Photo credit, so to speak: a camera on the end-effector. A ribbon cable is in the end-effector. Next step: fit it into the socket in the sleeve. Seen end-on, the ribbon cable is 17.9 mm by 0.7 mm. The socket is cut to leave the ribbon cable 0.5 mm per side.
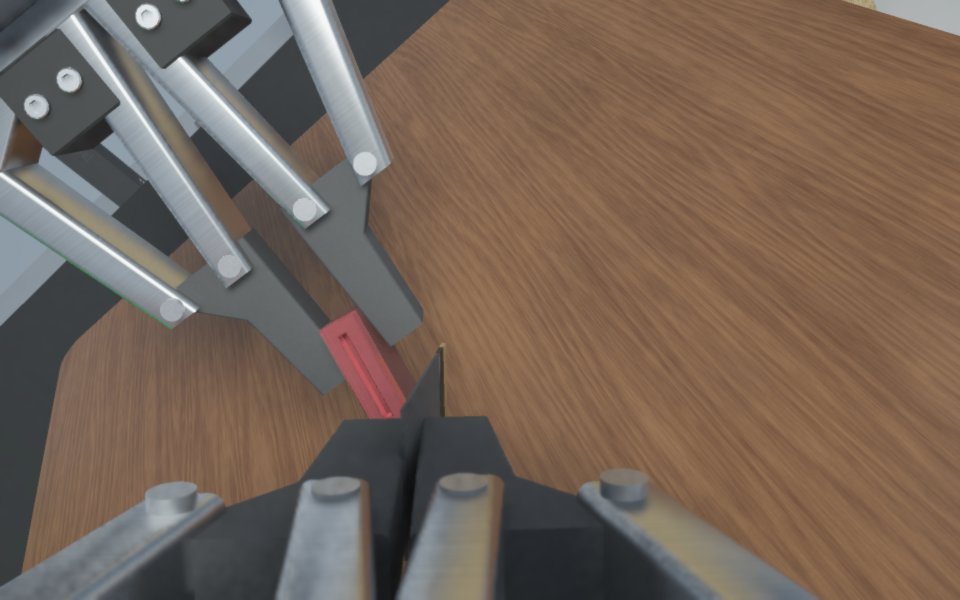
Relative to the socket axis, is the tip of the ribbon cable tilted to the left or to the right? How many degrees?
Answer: 3° right

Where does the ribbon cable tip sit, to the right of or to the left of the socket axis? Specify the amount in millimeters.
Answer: 17.0 mm right

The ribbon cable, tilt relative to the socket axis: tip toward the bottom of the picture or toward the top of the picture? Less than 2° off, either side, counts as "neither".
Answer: neither

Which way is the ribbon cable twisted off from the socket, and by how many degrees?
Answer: Clockwise, 27°

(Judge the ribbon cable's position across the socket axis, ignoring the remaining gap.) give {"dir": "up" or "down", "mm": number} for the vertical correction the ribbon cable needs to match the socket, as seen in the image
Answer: {"dir": "down", "mm": 1.8}

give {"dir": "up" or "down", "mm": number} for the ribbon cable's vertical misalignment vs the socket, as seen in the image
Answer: {"dir": "up", "mm": 1.8}

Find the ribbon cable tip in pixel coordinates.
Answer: (444, 394)

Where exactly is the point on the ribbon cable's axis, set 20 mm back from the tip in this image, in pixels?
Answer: (431, 424)

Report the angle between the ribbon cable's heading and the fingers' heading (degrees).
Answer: 6

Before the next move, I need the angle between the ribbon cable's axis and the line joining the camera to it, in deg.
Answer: 14

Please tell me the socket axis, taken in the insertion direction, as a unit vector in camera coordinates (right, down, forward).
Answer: [0.01, -0.13, 0.99]

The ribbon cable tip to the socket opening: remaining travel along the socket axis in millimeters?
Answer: 21.9 mm

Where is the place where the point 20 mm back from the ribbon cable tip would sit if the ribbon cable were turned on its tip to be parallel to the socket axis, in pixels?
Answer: (438, 426)

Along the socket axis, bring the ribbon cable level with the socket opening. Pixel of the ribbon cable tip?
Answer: (450, 367)

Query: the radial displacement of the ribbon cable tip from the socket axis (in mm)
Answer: 17.1
